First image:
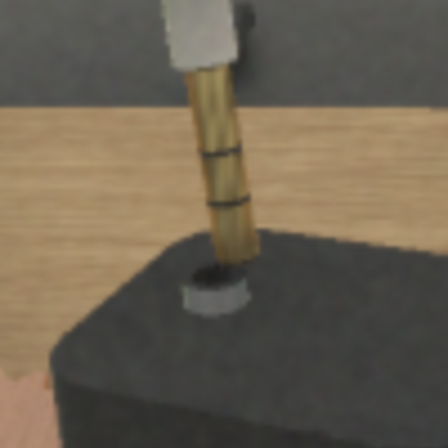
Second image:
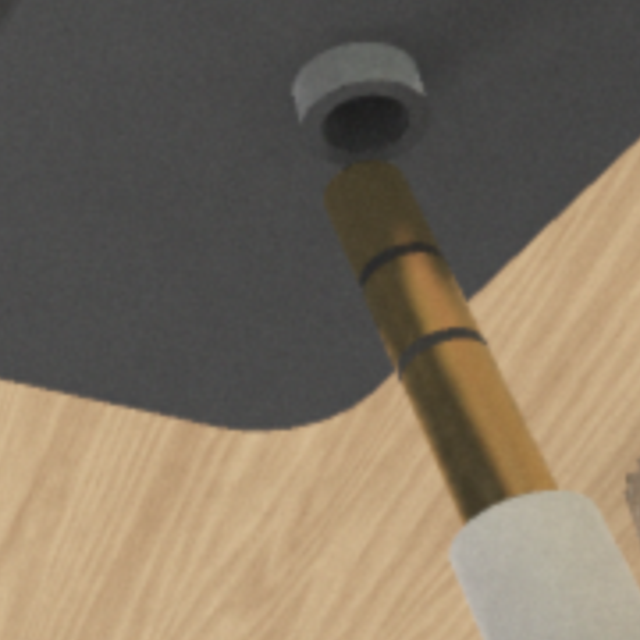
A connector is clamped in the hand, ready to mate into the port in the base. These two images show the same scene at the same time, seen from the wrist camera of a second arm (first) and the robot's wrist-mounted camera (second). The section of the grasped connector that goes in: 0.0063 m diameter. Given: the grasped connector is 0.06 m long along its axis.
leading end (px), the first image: (238, 261)
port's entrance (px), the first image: (213, 275)
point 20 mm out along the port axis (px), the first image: (200, 148)
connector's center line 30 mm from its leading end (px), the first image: (205, 60)
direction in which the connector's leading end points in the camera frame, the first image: [0.17, 0.97, 0.17]
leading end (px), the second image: (359, 181)
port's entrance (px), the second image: (365, 124)
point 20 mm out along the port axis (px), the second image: (425, 354)
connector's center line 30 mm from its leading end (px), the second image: (524, 536)
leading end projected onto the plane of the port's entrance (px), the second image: (353, 158)
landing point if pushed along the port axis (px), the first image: (240, 275)
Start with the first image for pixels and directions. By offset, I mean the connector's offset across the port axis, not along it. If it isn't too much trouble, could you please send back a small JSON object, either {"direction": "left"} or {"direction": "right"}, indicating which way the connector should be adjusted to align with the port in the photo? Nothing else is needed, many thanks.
{"direction": "left"}
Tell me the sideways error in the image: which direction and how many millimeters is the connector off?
Right, 4 mm
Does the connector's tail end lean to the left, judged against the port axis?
yes
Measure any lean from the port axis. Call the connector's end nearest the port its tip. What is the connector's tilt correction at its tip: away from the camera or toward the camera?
The tip needs 8° away from the camera.
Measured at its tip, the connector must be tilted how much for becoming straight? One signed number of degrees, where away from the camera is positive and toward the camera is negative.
+8°
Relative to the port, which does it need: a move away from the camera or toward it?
away
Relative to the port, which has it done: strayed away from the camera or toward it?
toward
